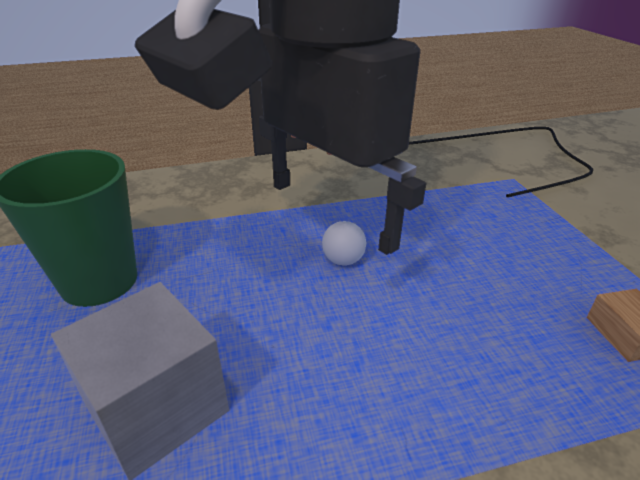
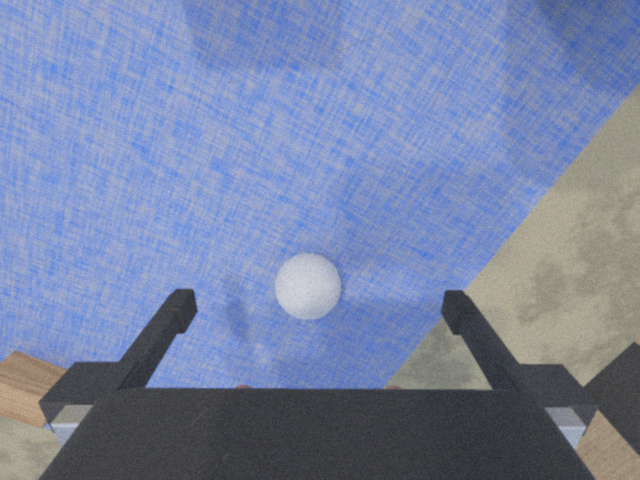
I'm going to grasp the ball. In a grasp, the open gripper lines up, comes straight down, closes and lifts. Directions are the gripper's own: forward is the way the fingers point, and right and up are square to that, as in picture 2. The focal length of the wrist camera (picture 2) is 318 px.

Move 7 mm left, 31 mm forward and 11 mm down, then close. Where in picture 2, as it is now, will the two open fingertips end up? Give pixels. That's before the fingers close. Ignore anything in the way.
(207, 282) and (404, 283)

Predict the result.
It's held firmly, and lifts cleanly.

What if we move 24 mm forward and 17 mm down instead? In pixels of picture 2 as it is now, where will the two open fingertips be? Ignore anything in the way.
(218, 300) and (420, 301)

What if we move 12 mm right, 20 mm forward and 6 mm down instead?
(237, 287) and (450, 288)

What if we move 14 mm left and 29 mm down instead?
(176, 353) and (401, 354)
